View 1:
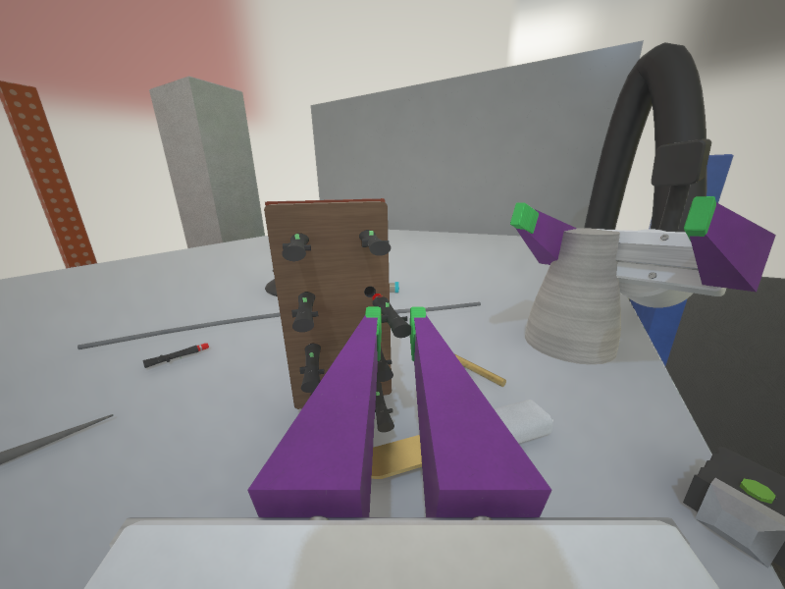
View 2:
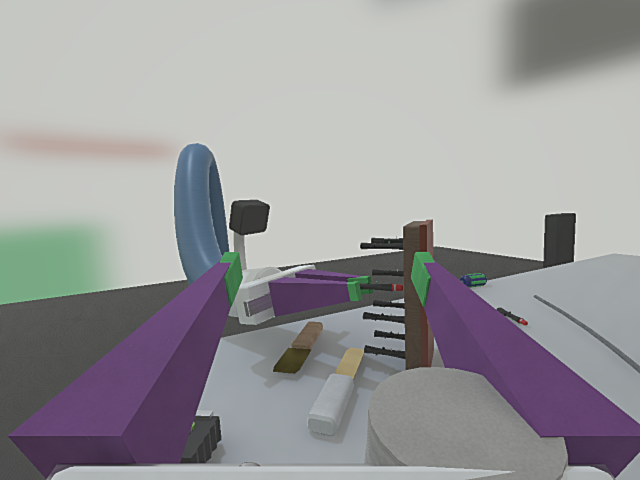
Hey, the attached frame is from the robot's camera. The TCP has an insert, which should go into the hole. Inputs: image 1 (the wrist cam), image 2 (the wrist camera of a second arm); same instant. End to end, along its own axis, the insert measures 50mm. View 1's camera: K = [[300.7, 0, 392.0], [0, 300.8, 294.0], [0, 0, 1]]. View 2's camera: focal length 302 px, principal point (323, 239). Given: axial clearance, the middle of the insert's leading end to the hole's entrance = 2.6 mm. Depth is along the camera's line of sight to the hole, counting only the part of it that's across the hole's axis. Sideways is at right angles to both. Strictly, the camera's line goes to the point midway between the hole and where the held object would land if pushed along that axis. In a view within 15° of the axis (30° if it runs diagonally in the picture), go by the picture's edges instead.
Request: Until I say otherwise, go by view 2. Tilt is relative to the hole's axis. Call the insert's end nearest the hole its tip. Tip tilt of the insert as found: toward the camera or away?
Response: As found, the tip is tilted 4° away from the camera.
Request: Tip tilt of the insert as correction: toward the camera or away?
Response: As correction, the tip should be tilted 4° toward the camera.
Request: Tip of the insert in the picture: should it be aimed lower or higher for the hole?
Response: lower
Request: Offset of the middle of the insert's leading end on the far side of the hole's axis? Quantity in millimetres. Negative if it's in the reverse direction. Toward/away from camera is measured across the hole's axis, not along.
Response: -2.6
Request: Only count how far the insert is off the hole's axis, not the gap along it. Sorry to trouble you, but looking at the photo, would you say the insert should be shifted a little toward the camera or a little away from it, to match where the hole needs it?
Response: away
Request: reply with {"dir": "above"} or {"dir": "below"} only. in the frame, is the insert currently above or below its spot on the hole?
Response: {"dir": "below"}
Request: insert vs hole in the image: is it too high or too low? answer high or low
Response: low
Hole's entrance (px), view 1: (370, 291)
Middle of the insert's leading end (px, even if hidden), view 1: (376, 297)
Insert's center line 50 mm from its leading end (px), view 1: (402, 330)
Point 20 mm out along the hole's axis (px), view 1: (375, 302)
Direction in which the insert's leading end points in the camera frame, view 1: [-0.30, -0.31, 0.90]
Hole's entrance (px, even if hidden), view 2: (406, 283)
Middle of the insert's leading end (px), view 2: (402, 287)
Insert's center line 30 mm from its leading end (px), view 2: (370, 286)
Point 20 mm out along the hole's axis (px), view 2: (384, 282)
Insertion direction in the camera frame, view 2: [0.91, 0.00, -0.41]
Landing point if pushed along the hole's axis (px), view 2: (405, 288)
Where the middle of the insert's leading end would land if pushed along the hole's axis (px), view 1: (375, 295)
